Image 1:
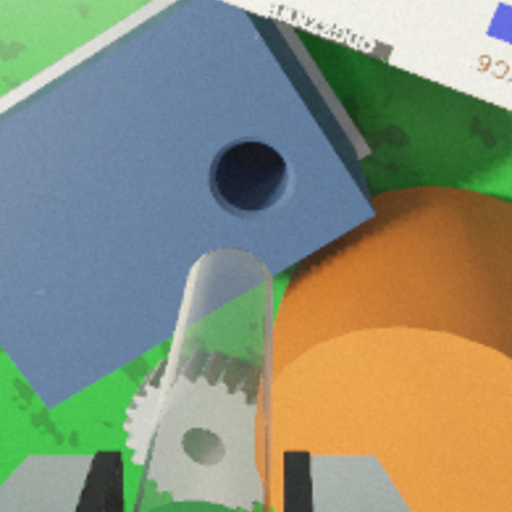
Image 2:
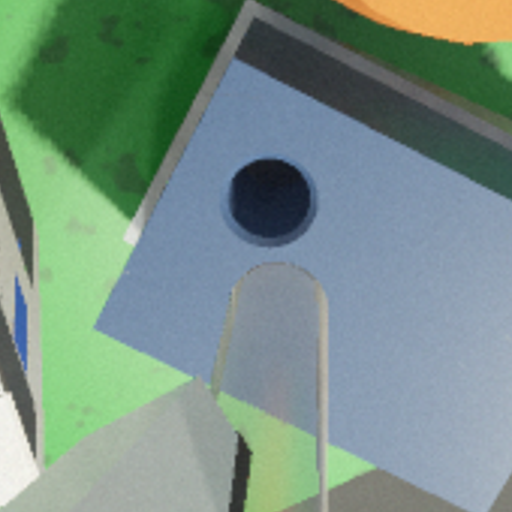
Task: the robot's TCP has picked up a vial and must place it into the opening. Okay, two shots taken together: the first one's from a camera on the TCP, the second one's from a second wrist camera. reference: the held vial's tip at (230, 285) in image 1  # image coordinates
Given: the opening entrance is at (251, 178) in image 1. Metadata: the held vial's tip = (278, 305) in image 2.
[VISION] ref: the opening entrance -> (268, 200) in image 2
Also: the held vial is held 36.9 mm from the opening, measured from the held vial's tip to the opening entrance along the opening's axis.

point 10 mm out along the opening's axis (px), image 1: (250, 197)
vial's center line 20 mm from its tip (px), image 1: (220, 362)
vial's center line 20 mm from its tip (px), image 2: (268, 393)
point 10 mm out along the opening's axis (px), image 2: (264, 223)
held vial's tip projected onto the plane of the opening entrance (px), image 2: (290, 201)
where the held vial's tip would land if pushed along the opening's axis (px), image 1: (241, 194)
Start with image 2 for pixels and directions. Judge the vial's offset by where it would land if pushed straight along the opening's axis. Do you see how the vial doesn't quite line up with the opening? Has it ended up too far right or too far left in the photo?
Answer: It's ended up too far right.
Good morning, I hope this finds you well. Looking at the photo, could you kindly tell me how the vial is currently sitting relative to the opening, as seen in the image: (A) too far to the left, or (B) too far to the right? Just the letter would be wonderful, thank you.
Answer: B
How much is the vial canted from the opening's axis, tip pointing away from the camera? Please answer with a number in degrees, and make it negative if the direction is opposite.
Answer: 0
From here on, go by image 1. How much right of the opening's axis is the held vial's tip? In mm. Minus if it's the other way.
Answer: -1.4
